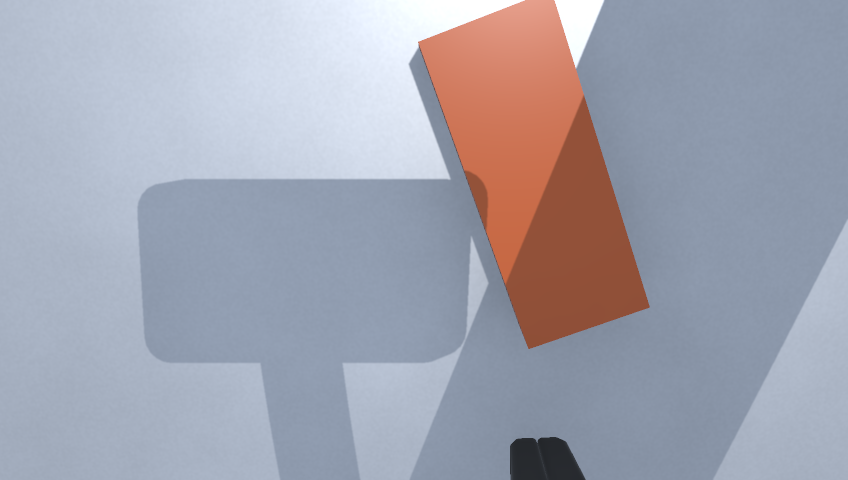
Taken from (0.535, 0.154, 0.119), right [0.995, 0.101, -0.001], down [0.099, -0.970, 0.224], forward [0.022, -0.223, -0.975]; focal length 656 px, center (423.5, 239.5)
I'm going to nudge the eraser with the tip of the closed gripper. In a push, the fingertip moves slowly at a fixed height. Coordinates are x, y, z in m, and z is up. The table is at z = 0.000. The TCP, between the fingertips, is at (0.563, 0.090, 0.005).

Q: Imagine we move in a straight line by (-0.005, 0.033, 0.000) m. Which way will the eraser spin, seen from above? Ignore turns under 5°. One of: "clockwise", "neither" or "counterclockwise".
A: neither
